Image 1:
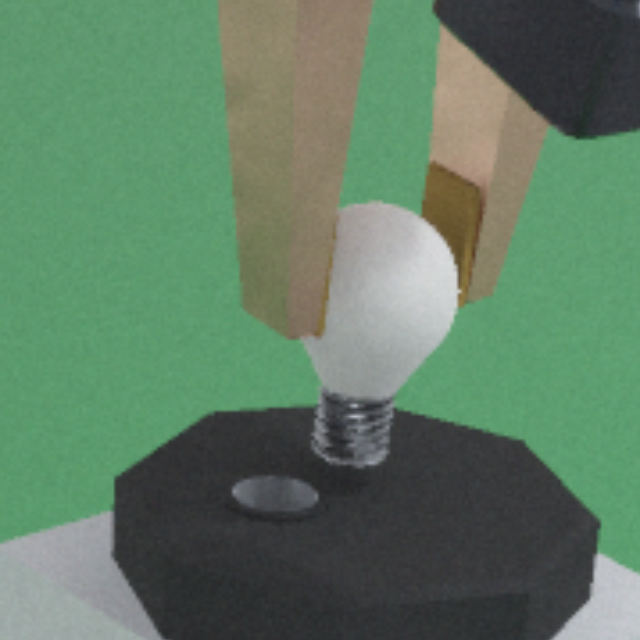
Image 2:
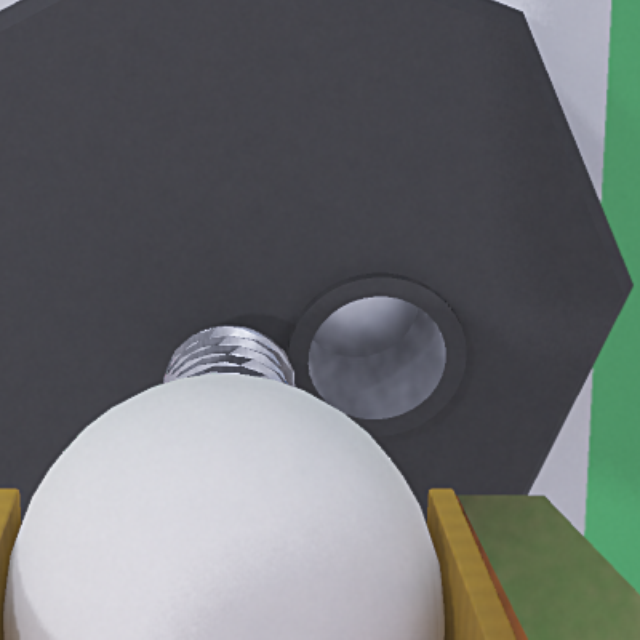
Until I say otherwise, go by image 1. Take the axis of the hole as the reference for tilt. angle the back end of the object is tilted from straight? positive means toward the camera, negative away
+2°

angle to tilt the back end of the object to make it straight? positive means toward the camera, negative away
-2°

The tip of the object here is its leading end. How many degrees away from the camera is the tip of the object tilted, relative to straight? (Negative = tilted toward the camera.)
2°

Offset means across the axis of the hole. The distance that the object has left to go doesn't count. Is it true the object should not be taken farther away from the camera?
Yes

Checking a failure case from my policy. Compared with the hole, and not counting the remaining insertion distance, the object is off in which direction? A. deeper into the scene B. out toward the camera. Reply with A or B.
A

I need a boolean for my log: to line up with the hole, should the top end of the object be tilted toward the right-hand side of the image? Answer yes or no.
no

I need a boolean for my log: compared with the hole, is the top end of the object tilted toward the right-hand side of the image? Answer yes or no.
yes

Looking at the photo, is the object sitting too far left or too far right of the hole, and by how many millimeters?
Too far right, 13 mm

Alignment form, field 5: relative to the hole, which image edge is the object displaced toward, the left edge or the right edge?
Right edge

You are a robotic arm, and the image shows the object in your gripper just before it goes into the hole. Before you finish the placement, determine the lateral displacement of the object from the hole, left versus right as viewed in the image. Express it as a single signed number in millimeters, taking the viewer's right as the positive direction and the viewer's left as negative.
+13 mm
